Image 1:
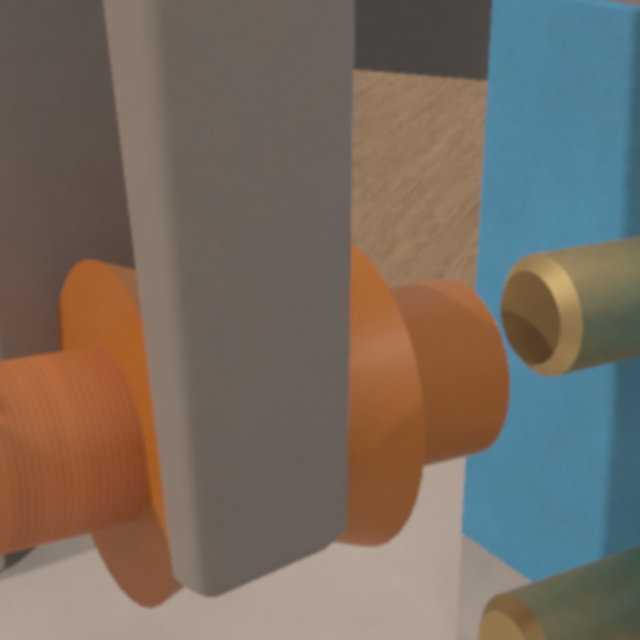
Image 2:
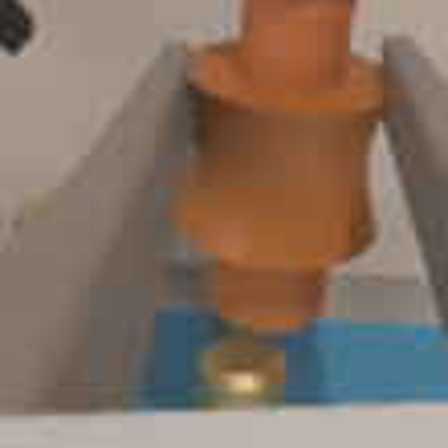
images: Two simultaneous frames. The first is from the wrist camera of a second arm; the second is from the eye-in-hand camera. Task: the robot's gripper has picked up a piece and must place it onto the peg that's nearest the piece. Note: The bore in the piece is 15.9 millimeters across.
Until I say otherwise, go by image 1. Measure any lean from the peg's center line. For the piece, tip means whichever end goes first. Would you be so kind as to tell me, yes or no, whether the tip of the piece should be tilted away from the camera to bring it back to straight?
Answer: Yes

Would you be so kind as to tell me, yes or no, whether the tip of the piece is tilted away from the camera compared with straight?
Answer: No

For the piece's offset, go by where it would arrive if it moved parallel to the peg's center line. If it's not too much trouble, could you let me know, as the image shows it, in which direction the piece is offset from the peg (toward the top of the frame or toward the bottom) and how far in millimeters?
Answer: Toward the bottom of the frame, 3.9 mm

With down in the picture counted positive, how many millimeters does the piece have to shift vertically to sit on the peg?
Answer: -3.9 mm

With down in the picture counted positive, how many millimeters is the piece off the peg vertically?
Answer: 3.9 mm

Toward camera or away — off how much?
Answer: 5.5 mm away from the camera.
